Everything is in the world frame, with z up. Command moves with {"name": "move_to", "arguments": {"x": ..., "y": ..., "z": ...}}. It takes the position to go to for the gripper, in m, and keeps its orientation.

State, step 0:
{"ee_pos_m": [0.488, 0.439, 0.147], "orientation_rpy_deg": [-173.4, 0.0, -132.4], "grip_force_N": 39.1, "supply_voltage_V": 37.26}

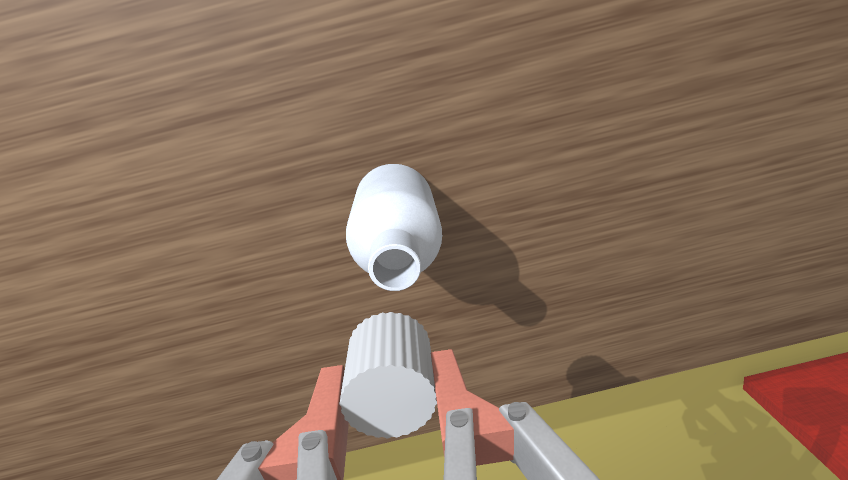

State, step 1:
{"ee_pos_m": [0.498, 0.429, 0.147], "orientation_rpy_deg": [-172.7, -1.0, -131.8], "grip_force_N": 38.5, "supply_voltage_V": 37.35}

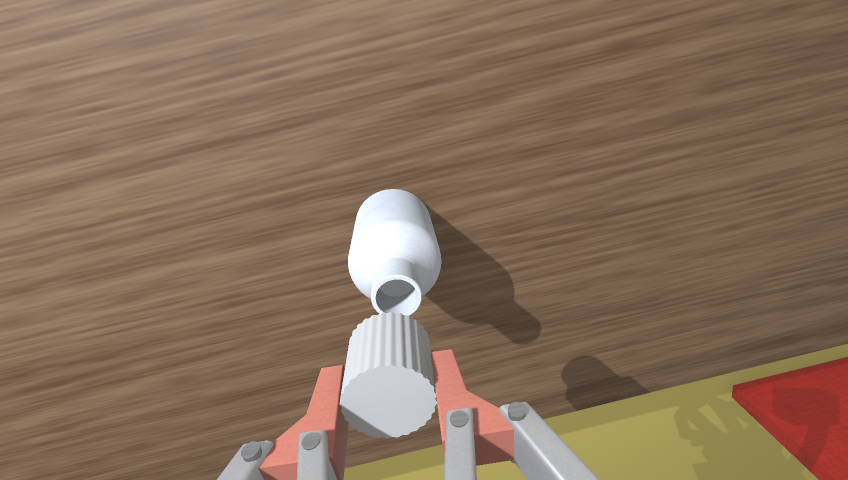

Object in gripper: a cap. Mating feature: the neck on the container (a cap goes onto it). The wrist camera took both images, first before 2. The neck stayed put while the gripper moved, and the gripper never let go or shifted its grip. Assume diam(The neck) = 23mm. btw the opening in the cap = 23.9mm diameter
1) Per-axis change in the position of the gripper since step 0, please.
[0.010, -0.010, 0.000]
